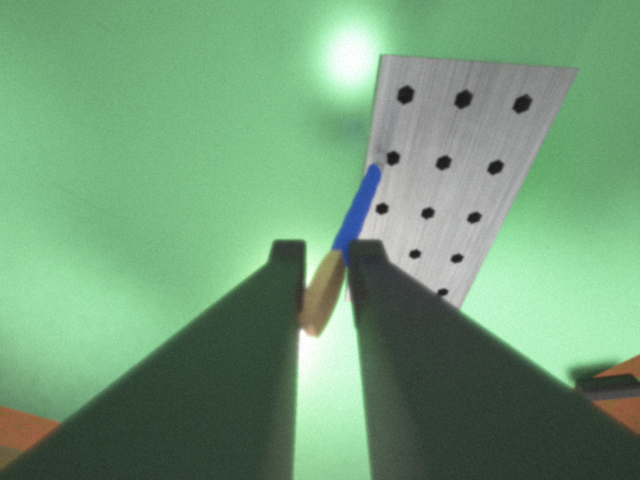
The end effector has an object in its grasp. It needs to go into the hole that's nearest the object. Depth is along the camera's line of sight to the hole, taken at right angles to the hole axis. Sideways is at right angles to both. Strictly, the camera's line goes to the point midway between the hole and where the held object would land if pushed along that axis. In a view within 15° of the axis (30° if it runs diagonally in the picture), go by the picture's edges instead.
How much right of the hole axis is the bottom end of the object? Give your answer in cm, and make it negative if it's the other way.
-0.4
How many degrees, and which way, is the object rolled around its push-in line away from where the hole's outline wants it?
16.7° counterclockwise.
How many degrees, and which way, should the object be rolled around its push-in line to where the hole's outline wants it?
16.7° clockwise.
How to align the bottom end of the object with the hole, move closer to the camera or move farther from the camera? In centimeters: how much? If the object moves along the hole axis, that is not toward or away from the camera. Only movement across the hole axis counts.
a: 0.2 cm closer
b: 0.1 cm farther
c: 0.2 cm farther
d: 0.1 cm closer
c
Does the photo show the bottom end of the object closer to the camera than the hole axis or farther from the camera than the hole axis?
Closer
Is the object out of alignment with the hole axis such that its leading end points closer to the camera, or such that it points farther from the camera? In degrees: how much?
Closer, 1.4 degrees
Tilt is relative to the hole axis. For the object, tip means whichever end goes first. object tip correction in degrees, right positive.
-16.6
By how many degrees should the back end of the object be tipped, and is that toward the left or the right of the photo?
16.6°, toward the right.
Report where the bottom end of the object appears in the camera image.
(381, 157)
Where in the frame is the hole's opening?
(392, 158)
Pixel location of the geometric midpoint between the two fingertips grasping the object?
(327, 258)
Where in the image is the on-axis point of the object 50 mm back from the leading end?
(348, 234)
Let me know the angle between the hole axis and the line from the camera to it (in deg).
18.9 degrees
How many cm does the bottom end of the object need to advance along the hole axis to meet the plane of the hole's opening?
0.1 cm
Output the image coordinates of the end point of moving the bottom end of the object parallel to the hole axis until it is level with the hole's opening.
(381, 156)
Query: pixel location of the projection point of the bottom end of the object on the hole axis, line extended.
(392, 159)
